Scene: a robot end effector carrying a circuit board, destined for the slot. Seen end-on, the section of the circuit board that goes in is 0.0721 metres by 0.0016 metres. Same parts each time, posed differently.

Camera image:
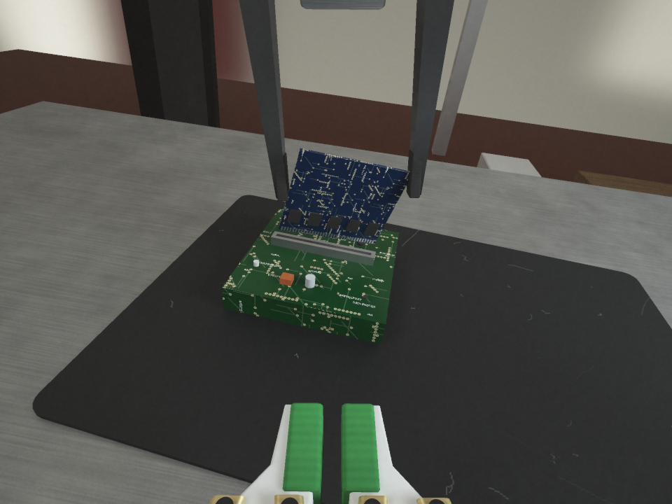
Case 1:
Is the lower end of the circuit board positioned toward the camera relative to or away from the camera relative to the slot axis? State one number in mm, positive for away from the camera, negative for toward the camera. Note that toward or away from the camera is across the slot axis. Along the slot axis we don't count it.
-6.2
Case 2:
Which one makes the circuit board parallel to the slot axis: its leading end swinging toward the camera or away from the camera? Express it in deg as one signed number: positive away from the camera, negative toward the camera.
-12
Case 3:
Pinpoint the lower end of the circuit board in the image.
[328, 236]
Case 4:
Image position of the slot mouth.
[323, 244]
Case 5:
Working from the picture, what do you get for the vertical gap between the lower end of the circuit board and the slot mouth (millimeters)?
11.3 mm

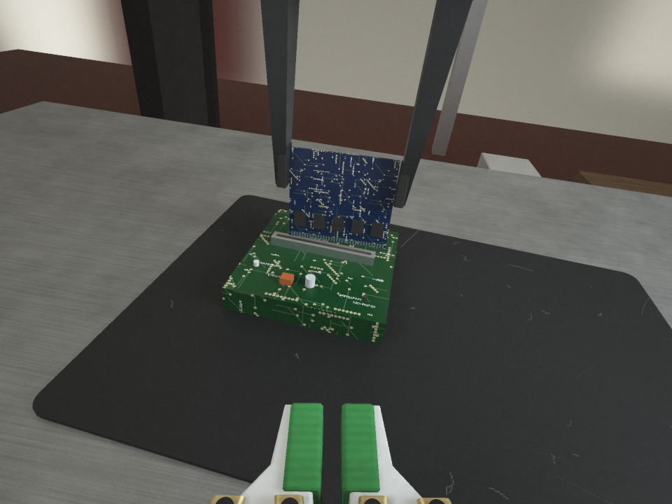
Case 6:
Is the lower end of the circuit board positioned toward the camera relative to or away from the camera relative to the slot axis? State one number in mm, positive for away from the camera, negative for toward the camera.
-2.9
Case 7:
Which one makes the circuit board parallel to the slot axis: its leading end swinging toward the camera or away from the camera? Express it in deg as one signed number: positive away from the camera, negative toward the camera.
0
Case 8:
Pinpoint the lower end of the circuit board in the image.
[336, 241]
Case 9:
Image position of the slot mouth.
[323, 244]
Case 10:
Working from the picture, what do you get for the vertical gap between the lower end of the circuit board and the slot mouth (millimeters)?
5.6 mm

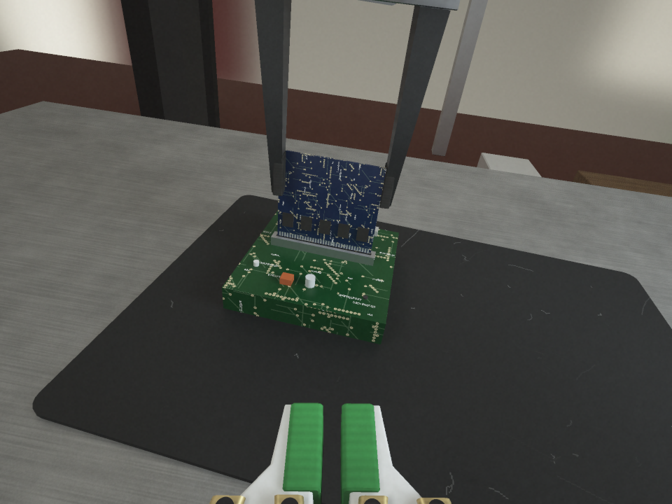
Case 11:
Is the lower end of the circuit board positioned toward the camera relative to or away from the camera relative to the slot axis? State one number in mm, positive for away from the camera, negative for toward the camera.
0.1
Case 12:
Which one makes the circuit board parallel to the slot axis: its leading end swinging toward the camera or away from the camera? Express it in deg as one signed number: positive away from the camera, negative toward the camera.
0
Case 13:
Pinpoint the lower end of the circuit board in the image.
[323, 244]
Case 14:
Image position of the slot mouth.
[323, 244]
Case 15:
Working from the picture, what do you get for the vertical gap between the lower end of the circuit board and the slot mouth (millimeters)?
0.3 mm
